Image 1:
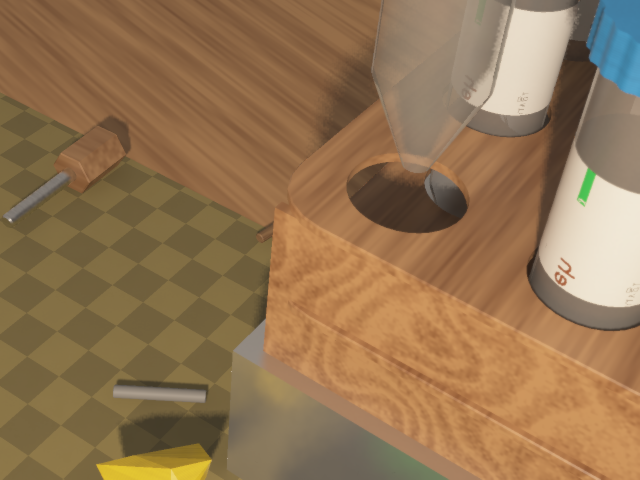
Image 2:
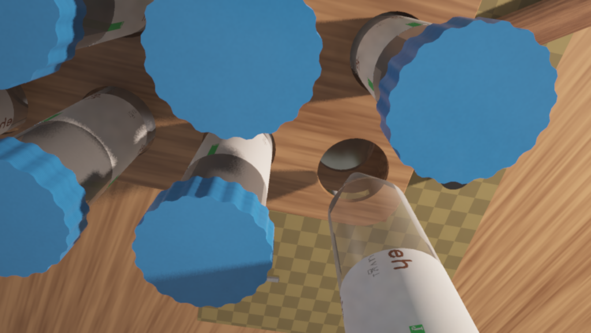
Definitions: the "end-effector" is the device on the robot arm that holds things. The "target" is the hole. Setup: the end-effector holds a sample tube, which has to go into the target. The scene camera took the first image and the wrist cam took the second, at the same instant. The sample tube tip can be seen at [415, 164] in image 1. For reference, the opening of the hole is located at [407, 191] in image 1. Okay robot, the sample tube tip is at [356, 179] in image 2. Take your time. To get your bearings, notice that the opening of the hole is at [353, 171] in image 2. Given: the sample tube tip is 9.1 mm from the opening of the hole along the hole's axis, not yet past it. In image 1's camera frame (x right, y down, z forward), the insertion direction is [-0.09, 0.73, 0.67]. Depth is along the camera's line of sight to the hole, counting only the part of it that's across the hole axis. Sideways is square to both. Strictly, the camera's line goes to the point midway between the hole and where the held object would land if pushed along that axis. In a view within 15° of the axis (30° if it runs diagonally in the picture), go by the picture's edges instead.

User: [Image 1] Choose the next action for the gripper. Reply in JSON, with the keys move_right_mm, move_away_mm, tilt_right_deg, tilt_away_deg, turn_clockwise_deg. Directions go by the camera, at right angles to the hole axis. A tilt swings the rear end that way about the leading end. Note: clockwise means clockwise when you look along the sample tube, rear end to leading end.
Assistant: {"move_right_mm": -0.6, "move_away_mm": 0.1, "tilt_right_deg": 0, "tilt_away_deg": 0, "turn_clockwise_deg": 0}
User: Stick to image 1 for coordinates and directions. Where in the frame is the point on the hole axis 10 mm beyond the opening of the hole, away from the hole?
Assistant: [414, 160]
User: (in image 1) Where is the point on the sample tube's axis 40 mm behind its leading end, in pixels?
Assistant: [443, 21]
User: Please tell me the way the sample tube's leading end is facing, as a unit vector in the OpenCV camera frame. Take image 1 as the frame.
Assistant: [-0.09, 0.73, 0.67]
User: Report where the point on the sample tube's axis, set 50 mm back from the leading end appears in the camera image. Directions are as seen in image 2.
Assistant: [382, 259]
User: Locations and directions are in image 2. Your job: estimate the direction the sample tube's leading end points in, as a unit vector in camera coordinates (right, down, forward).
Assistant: [-0.01, -0.43, 0.90]
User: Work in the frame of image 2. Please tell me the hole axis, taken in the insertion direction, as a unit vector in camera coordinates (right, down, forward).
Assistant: [-0.01, -0.43, 0.90]
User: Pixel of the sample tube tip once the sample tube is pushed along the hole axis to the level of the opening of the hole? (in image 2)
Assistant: [353, 170]
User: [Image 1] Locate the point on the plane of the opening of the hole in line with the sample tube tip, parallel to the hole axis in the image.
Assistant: [410, 192]
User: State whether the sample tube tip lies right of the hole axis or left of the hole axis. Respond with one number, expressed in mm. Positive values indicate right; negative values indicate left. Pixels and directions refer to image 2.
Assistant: 0.3
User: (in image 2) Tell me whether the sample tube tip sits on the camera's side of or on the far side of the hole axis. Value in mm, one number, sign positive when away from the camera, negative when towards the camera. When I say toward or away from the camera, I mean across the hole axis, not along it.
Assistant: -0.6
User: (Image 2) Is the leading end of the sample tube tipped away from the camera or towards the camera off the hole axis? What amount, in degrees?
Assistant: Towards, 0.2°
